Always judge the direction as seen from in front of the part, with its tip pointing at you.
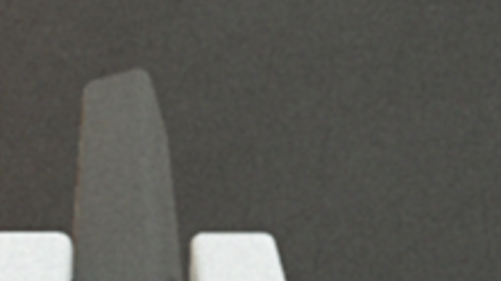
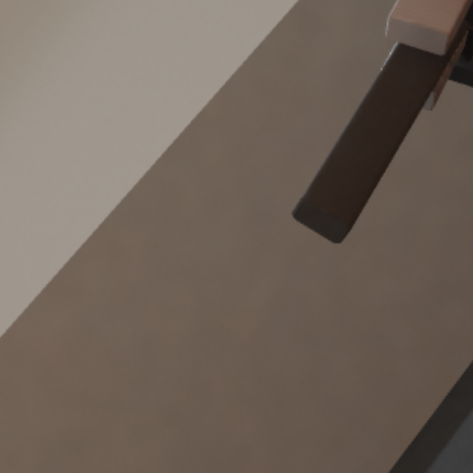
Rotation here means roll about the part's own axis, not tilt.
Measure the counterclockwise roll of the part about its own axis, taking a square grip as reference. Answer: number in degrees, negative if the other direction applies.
-16
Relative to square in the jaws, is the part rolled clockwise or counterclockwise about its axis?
Clockwise
